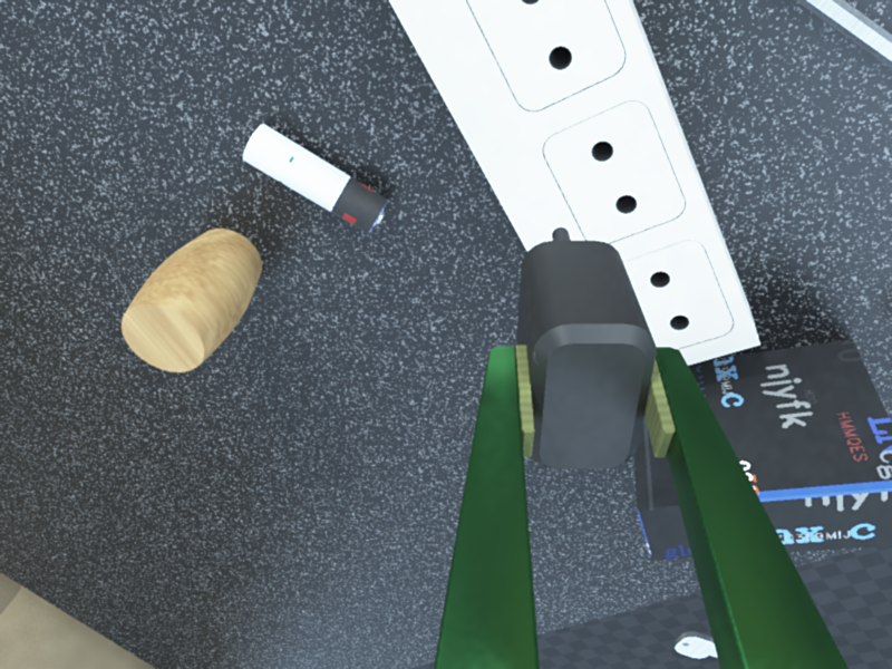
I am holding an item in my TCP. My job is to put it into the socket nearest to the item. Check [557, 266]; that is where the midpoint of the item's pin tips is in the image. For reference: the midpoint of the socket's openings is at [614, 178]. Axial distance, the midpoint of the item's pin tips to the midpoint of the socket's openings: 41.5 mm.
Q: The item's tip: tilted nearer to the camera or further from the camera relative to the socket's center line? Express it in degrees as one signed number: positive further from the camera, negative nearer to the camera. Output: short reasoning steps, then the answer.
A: If it were straight, the item would be seen about 32° from end-on
It's seen about 30° from end-on
Its back end leans 32 - 30 = 2° nearer to the camera, so its tip points further from the camera
Final answer: 2
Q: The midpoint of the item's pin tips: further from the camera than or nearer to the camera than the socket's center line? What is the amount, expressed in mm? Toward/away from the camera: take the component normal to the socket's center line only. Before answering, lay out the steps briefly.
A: Tip at [557, 266], socket at [614, 178]
Gap along the axis ≈ 41.5 mm
Pushed straight in, it lands at [564, 196]
Its miss has a component of 17.6 px further from the camera
Scale that way ≈ 3.01 px/mm
Offset = 17.6 / 3.01 = 5.8 mm
Final answer: further, 5.8 mm
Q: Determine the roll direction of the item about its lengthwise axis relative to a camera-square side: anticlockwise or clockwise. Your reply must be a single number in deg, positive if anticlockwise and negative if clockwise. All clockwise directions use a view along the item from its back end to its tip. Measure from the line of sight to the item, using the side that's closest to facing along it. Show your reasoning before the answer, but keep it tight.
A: Across its tip, its midline runs from [549, 266] to [565, 266]
Square to the camera, that would run from [549, 268] to [565, 264]
So it's rolled about 15° clockwise
Final answer: -15
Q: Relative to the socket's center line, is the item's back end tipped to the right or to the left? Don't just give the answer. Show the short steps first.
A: Tip at [557, 266]
50 mm back along its center line: [584, 386]
If it were straight, that would be at [545, 393]
The difference has a component of 39.1 px to the right
At about 4.93 px/mm, that's 39.1 / 4.93 = 7.9 mm
Its back end leans asin(7.9 / 50) = 9° that way, so its tip points to the left
Final answer: right
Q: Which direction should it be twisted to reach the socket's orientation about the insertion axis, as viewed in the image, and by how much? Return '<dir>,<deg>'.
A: counterclockwise,29
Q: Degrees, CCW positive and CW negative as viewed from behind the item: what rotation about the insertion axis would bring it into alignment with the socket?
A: 29°
